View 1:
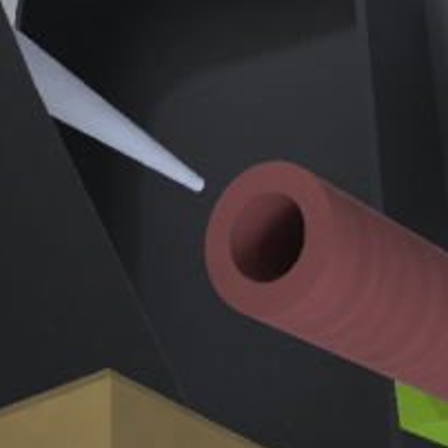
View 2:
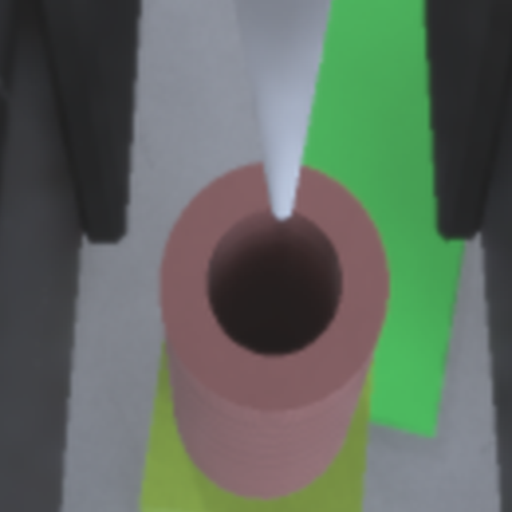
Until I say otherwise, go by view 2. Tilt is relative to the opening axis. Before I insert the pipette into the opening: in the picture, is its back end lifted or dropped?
Lifted

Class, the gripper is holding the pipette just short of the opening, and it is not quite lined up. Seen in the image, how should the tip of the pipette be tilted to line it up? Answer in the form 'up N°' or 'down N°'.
up 7°

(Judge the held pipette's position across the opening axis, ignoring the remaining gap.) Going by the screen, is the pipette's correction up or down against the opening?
The correction is down on the screen.

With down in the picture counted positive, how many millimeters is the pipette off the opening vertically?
-2 mm

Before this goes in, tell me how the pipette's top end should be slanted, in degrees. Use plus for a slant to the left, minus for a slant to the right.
-2°
